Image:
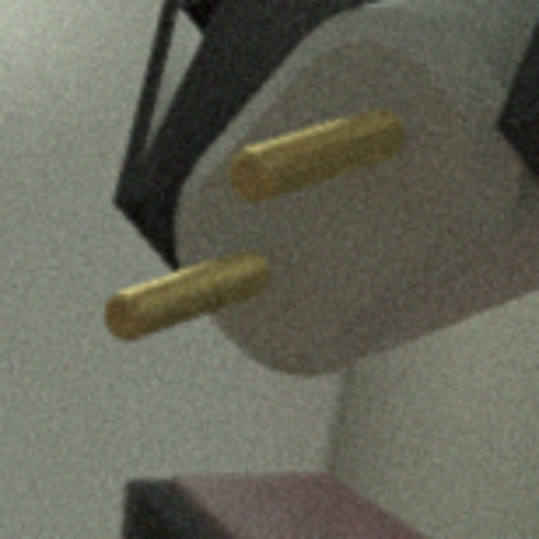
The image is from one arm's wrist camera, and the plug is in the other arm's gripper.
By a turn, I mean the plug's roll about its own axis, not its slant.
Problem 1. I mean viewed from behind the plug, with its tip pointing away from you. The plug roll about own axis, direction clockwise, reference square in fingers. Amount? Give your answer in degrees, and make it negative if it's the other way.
31
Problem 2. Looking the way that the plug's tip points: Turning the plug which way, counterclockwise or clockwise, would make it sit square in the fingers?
counterclockwise
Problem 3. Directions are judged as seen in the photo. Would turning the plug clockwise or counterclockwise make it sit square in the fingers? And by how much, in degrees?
clockwise, 31°
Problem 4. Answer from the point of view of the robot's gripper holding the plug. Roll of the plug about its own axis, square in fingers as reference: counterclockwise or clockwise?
clockwise
